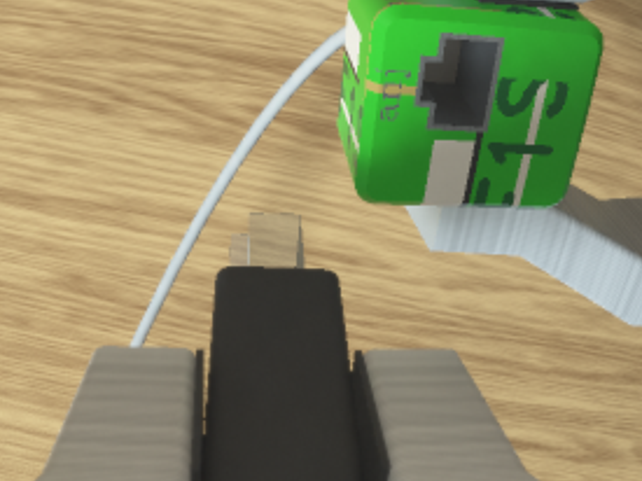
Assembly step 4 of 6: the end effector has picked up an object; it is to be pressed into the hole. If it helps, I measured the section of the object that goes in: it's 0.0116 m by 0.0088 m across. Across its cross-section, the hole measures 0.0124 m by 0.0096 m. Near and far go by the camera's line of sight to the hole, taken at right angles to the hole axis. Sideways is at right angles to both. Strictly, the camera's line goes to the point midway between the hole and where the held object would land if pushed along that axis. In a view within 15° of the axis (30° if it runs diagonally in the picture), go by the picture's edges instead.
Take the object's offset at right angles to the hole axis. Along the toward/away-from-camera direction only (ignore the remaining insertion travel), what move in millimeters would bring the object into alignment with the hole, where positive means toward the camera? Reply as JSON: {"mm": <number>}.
{"mm": 9.9}

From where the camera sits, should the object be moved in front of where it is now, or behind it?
in front

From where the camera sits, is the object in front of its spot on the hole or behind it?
behind

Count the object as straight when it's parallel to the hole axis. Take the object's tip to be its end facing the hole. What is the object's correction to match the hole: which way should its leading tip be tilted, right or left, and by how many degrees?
Left, 2 degrees

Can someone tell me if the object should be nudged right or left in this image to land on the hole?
It should be nudged right.
